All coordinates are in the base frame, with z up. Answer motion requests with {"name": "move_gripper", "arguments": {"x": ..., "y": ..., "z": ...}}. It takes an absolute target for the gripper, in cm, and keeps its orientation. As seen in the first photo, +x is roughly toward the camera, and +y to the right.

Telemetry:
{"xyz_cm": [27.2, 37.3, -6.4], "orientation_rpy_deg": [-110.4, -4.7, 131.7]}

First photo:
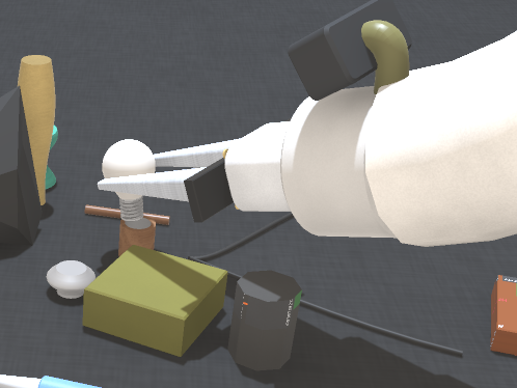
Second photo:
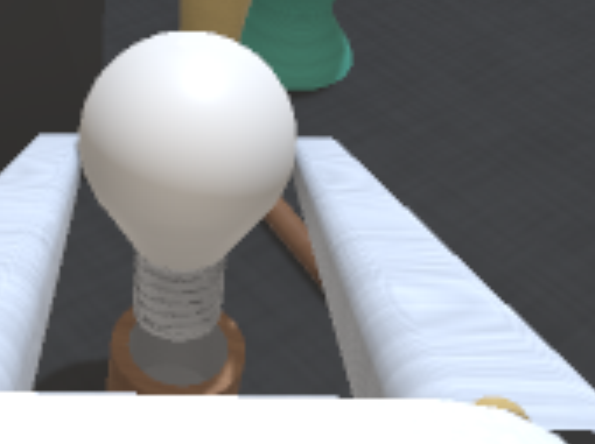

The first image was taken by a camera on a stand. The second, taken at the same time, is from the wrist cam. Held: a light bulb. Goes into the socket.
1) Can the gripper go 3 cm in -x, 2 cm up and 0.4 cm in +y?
{"name": "move_gripper", "arguments": {"x": 24.2, "y": 37.7, "z": -4.4}}
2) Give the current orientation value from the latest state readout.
[-110.4, -4.7, 131.7]
